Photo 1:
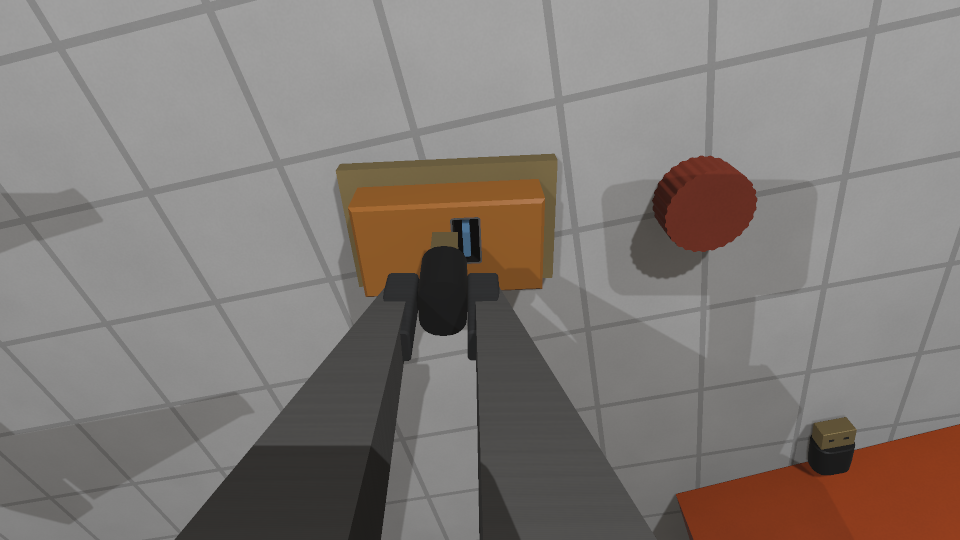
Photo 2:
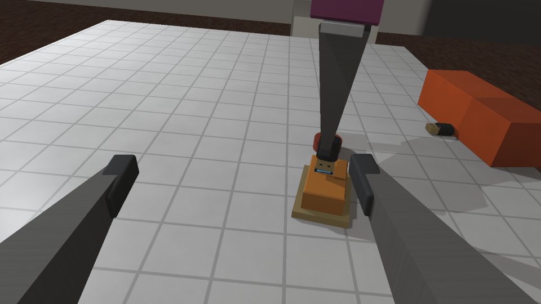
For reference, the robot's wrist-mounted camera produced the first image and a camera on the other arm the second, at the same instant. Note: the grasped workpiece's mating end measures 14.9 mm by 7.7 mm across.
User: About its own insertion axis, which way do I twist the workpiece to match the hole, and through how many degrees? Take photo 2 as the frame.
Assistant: Counterclockwise, through 2.9 degrees.
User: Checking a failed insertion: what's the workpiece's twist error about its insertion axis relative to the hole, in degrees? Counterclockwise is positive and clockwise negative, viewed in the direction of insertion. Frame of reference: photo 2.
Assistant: -2.9°
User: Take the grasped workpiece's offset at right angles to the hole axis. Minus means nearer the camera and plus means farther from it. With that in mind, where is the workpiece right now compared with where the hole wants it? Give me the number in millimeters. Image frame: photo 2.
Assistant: -6.4 mm
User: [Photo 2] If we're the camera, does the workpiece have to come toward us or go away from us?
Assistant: away from us
